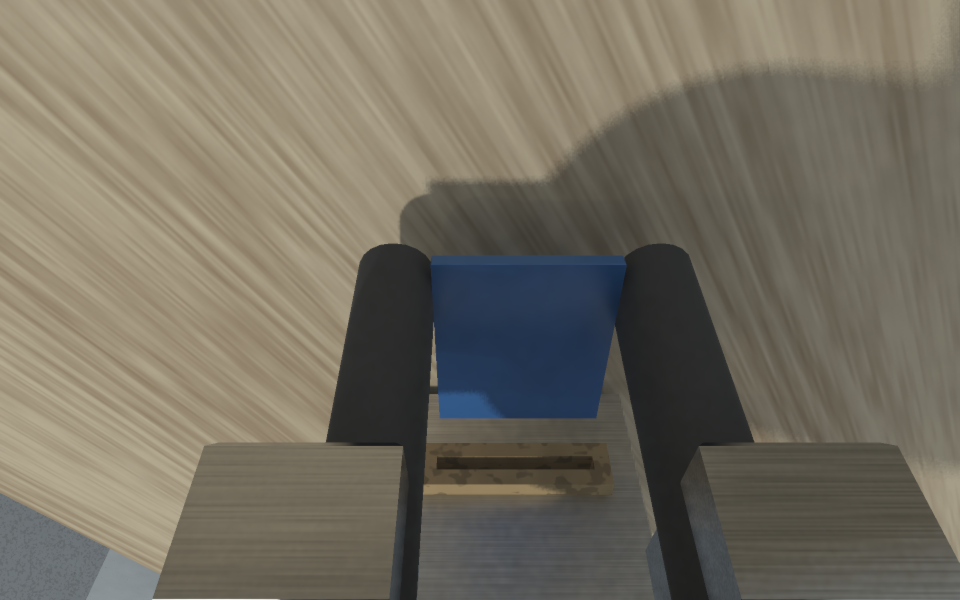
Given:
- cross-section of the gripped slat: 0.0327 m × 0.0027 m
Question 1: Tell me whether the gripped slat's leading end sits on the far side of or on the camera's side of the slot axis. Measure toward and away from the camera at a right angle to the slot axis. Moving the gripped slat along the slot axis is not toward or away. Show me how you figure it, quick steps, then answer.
Leading end at (517, 414), slot at (515, 462)
Gap along the axis ≈ 8.9 mm
Pushed straight in, it lands at (515, 440)
Its miss has a component of 22.7 px away from the camera
Scale that way ≈ 3.84 px/mm
Offset = 22.7 / 3.84 = 5.9 mm
=> Far side

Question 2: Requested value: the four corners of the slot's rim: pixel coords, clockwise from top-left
(437, 456), (592, 456), (594, 469), (436, 469)

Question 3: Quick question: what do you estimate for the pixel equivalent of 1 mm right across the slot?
4.7

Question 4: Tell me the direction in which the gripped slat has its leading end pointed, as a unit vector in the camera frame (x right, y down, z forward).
[0.00, 0.76, 0.65]

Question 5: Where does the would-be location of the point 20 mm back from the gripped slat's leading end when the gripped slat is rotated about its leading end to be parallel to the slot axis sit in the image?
(522, 346)

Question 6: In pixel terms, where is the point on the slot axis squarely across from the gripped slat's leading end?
(517, 437)
